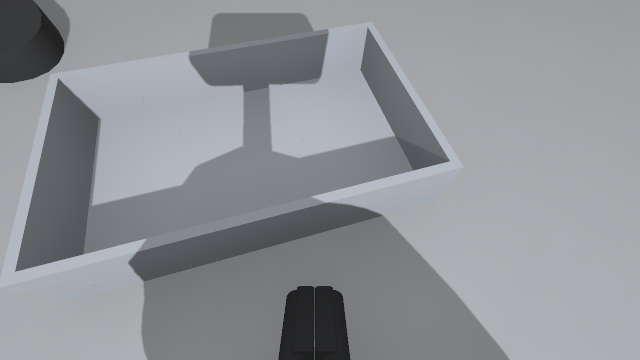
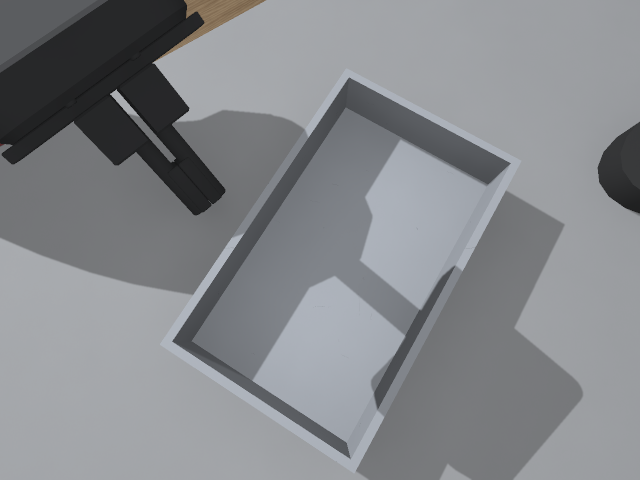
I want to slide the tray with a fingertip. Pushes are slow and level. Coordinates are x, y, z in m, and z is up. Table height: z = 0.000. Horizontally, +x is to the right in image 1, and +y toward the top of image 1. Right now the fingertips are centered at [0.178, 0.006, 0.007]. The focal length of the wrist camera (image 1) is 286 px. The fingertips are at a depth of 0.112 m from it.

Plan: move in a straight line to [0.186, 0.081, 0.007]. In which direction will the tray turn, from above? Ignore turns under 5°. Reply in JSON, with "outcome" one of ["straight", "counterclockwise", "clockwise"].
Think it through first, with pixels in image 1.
The push goes from [314, 305] to [333, 149].
In image 1, it goes mostly up.
The center of mass is at [248, 146].
The push's line passes right of the center of mass.
Pushing up, right of the center of mass, turns it counterclockwise.
Answer: {"outcome": "counterclockwise"}

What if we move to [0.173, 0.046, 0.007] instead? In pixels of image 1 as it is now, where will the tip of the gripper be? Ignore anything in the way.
[305, 210]

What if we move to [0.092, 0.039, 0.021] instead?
[102, 211]

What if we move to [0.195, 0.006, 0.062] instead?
[389, 278]
